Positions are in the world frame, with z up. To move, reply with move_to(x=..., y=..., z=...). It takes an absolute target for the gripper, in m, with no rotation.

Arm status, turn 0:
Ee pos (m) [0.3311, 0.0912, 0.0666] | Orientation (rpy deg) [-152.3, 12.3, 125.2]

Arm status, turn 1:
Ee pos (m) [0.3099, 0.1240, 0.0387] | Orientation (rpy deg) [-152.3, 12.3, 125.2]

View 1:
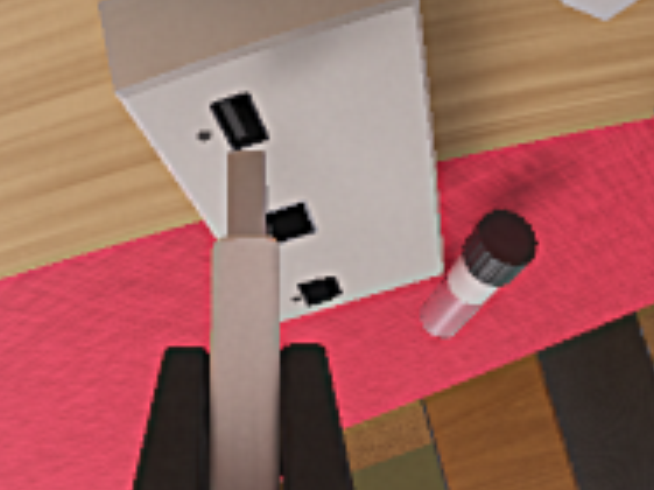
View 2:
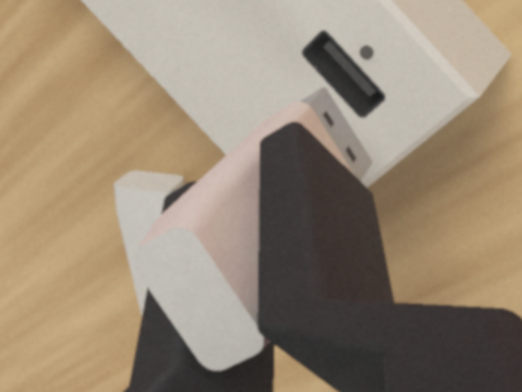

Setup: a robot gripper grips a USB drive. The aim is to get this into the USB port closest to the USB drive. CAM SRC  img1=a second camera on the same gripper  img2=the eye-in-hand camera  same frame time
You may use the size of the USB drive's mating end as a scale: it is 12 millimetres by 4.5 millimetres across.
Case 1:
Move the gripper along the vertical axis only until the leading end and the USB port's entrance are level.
move_to(x=0.3099, y=0.1240, z=0.0274)

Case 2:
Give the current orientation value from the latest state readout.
[-152.3, 12.3, 125.2]

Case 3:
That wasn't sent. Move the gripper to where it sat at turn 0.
move_to(x=0.3311, y=0.0912, z=0.0666)
